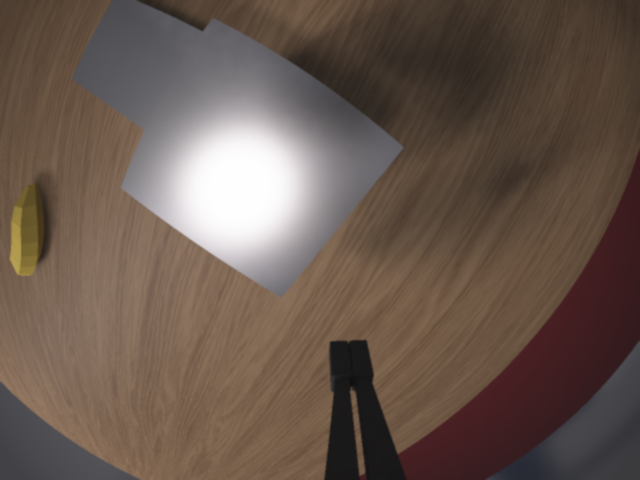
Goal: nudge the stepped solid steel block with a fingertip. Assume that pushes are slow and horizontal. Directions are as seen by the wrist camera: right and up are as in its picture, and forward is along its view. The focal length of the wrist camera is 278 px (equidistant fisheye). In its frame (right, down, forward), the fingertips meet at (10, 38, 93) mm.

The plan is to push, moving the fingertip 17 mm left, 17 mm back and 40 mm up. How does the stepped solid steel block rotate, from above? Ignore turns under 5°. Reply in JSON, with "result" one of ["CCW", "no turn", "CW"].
{"result": "no turn"}

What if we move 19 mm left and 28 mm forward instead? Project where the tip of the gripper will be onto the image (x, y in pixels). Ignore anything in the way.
(299, 324)

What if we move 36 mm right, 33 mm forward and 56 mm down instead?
(403, 412)

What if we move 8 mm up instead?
(348, 327)

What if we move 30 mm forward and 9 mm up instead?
(341, 305)
